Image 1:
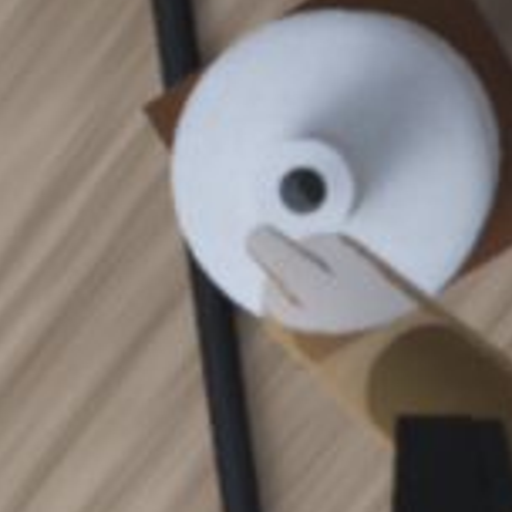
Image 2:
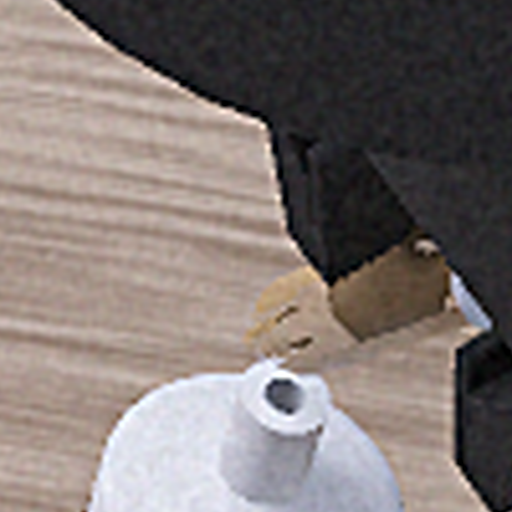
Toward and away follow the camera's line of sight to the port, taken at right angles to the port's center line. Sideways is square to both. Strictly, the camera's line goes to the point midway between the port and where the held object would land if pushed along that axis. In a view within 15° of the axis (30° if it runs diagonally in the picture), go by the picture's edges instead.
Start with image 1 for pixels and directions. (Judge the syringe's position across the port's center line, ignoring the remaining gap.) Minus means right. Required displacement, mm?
-2.2 mm
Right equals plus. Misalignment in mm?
-2.2 mm
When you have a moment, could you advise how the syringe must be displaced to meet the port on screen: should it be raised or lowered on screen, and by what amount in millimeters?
Raised, 3.7 mm
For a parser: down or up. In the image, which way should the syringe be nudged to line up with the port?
up
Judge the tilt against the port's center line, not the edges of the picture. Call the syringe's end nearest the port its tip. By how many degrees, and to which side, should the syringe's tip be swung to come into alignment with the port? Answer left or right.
26 degrees, right
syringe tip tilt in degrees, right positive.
-26
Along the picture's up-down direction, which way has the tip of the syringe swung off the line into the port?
Upward
